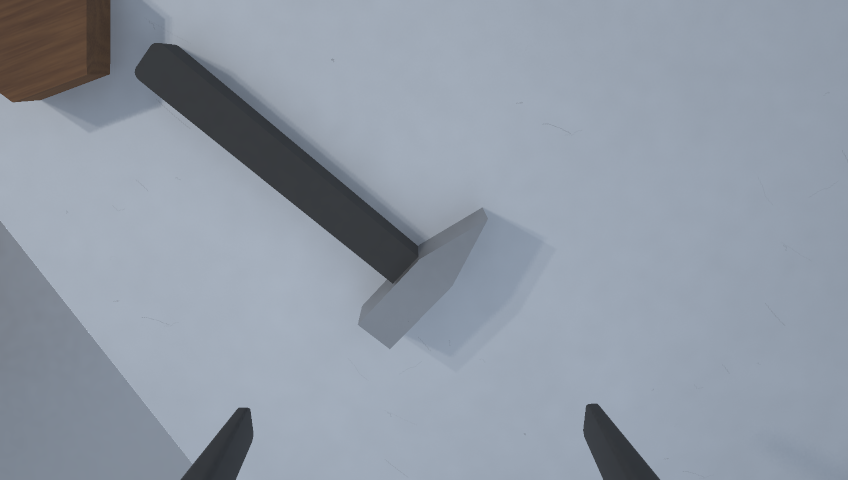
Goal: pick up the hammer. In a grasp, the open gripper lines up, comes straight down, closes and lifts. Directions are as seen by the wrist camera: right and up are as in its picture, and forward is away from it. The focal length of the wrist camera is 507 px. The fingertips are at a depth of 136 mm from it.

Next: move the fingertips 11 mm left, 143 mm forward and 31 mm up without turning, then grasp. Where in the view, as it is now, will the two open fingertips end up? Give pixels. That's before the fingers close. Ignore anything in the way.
(320, 271) and (482, 270)

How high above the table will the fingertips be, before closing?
11 mm

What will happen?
It's held firmly, and lifts cleanly.

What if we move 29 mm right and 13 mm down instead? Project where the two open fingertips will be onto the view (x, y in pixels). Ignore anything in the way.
(361, 469) and (693, 465)

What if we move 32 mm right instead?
(371, 421) and (703, 418)
